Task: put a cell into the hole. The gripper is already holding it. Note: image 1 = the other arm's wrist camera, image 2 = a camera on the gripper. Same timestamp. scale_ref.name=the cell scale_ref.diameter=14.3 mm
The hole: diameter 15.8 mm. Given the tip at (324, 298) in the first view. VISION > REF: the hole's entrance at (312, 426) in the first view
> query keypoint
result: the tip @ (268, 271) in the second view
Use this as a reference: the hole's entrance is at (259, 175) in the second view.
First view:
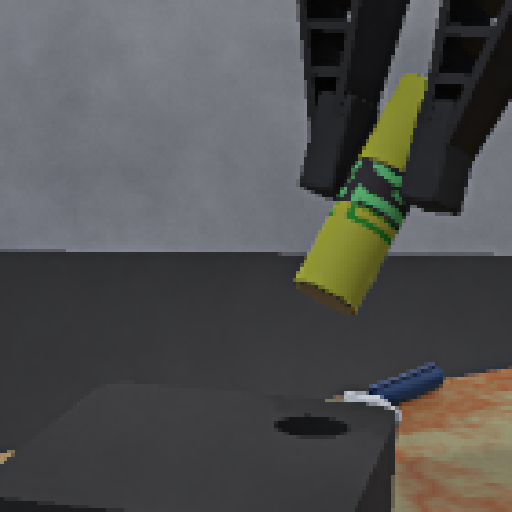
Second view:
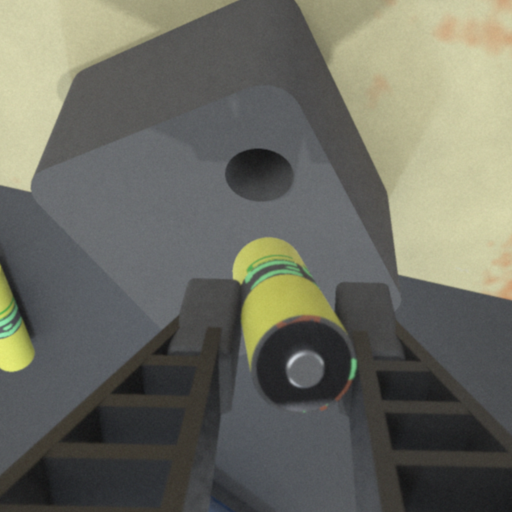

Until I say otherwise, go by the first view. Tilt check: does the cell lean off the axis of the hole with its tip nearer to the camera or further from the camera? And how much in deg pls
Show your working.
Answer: If it were straight, the cell would be seen about 79° from end-on
It's seen about 102° from end-on
Its rear end leans 102 - 79 = 23° further from the camera, so its tip points nearer to the camera
So: Nearer, 23°
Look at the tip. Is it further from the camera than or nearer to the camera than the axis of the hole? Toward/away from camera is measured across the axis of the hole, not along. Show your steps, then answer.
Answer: The first view: tip at (324, 298), hole at (312, 426)
The second view: tip at (268, 271), hole at (259, 175)
Let g be the gap along the axis, d the offset away from the first view's camera, and s the offset to the right in the first view
s ≈ 1.5 mm
In the first view it looks 26.1 mm out along the axis: 0.96 g + 0.28 d = 26.1
In the second view it looks 19.1 mm out along the axis: 0.64 g - 0.6 d - 0.48 s = 19.1
Solving: g = 28.1 mm, d = -3.1 mm
So: Nearer
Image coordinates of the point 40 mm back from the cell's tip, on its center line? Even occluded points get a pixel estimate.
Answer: (411, 131)
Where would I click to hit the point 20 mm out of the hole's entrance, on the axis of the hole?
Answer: (315, 333)
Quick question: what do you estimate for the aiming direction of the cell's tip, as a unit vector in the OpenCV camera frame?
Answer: [-0.46, 0.87, -0.18]
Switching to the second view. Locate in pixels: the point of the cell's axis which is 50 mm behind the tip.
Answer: (304, 366)
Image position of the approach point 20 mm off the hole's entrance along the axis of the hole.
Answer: (255, 237)
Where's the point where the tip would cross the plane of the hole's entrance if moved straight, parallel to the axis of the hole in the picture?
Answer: (272, 181)
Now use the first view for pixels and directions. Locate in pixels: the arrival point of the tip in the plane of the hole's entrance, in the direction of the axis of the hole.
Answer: (319, 430)
